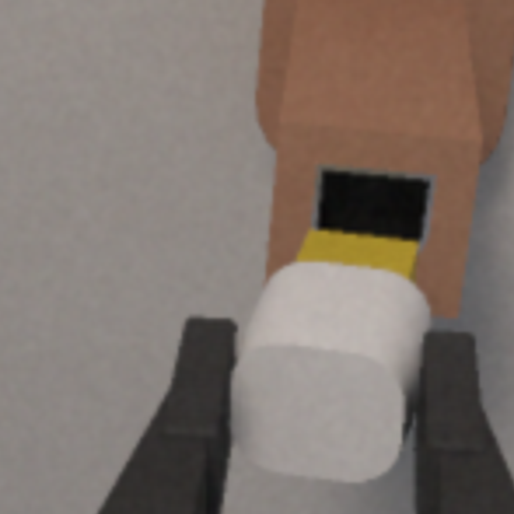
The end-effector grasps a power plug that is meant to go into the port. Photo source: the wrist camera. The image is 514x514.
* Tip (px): [361, 283]
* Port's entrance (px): [370, 222]
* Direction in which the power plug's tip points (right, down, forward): [0.14, -0.33, 0.93]
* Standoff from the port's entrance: 11 mm
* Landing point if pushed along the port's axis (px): [362, 238]
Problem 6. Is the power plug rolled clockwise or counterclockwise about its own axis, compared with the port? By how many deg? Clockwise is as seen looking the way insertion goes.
Counterclockwise, 2 degrees
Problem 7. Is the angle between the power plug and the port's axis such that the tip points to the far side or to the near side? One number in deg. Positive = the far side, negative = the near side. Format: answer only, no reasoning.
1
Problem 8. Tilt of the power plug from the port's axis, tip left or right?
Right
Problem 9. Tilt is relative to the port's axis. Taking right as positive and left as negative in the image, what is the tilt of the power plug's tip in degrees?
8°
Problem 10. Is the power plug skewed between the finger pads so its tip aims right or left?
Right
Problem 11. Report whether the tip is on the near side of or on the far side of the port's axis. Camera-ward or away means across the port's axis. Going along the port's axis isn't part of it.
Far side
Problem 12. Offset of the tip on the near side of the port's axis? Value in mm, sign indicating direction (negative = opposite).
-2
